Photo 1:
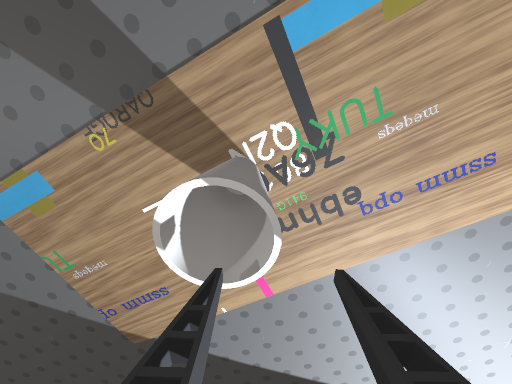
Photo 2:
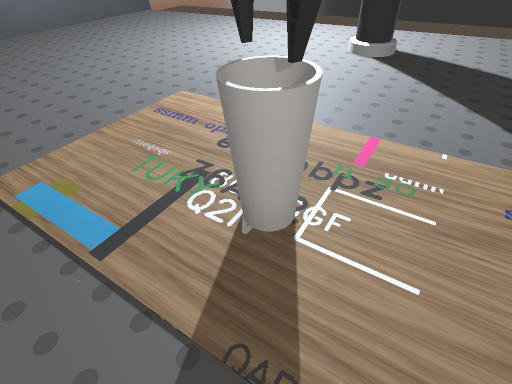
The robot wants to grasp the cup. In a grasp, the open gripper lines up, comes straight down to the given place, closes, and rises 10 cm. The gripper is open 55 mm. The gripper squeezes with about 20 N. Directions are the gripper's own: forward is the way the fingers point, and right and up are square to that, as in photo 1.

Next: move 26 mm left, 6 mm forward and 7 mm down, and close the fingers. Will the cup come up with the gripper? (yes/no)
no

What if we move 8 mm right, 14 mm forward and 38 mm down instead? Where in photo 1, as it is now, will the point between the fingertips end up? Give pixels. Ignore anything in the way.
[286, 305]

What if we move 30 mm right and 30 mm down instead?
[330, 318]
